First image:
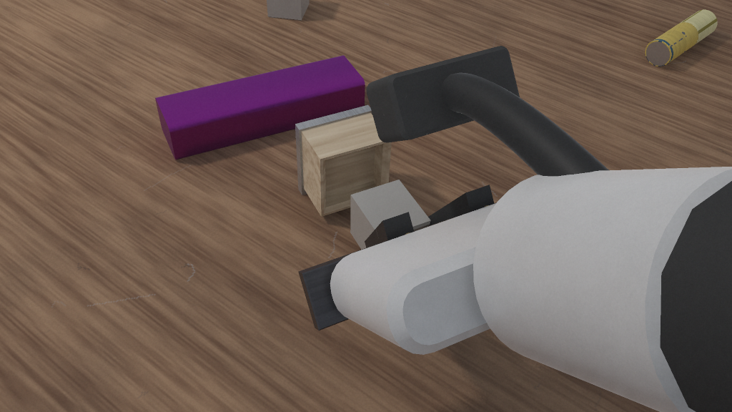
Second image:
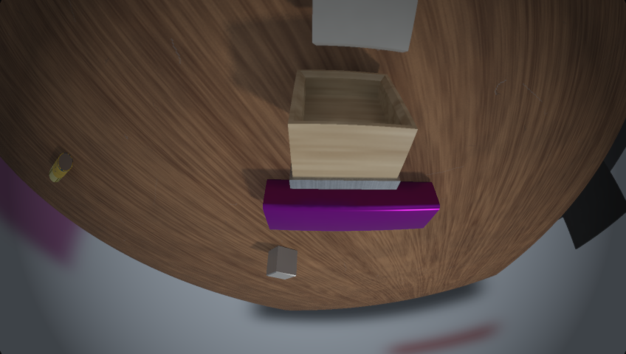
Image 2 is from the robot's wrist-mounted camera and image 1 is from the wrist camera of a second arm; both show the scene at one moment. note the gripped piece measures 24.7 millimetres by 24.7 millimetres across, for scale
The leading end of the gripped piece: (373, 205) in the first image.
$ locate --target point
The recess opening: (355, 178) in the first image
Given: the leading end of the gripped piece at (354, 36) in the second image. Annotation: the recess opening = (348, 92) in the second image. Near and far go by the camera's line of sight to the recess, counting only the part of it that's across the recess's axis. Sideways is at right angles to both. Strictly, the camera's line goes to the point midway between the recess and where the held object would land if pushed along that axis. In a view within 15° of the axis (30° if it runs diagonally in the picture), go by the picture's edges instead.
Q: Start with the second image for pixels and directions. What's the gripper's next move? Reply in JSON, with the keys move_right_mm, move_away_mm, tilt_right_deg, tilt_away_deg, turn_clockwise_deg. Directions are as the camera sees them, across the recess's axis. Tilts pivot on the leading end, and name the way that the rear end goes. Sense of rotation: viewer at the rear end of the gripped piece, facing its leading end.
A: {"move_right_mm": 0.1, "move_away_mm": -0.9, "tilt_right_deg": 0, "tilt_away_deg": 0, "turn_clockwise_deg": 1}

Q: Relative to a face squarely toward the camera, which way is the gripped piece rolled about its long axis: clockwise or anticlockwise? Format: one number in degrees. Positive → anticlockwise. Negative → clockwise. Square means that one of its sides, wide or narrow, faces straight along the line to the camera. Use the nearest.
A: 10

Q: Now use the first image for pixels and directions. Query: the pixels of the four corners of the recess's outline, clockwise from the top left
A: (327, 162), (385, 146), (382, 192), (327, 209)

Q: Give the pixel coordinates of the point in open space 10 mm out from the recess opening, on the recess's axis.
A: (364, 191)

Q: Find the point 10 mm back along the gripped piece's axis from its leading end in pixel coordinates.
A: (383, 218)

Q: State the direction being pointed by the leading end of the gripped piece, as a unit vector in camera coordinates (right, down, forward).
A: [-0.44, -0.63, 0.64]

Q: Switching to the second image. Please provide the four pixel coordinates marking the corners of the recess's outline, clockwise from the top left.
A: (305, 72), (381, 76), (404, 121), (301, 116)

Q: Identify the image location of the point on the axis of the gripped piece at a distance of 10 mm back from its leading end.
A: (357, 5)

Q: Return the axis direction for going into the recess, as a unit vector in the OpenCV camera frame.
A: [-0.01, 0.63, 0.77]

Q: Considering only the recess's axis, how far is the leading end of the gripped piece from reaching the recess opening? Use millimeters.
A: 19 mm

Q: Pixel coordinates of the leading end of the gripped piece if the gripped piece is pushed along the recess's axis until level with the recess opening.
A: (348, 90)

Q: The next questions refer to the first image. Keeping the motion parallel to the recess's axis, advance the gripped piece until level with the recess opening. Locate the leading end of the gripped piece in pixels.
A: (355, 179)
